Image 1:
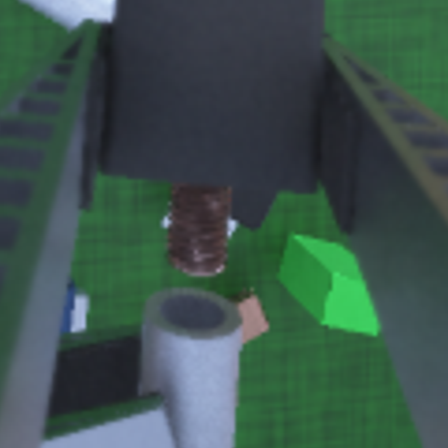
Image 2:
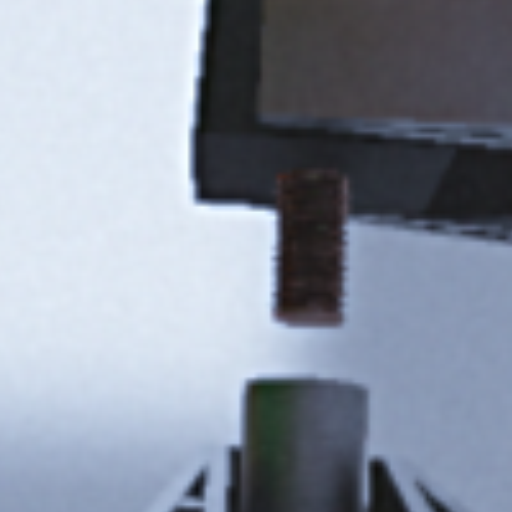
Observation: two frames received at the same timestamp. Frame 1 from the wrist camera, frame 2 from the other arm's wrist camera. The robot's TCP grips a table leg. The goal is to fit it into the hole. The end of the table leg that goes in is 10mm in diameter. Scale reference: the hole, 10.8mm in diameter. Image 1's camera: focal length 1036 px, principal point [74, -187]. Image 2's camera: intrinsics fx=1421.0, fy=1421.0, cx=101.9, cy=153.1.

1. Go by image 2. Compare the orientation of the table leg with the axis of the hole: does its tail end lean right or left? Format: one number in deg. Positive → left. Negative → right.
0
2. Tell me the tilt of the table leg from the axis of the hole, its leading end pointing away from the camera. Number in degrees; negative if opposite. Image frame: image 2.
0
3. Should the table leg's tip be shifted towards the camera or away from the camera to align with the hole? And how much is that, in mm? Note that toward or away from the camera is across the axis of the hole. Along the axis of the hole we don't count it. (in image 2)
0 mm
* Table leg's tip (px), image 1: [196, 261]
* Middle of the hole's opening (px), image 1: [192, 312]
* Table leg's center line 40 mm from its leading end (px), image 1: [212, 16]
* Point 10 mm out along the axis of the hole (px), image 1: [196, 252]
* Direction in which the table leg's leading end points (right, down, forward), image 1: [-0.06, 1.00, 0.05]
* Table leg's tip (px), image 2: [307, 321]
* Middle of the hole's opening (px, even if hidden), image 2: [305, 386]
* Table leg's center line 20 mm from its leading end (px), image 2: [313, 173]
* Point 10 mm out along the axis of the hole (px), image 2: [307, 309]
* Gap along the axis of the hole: 8 mm
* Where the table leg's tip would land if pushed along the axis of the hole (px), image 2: [305, 386]
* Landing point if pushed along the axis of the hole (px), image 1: [192, 312]
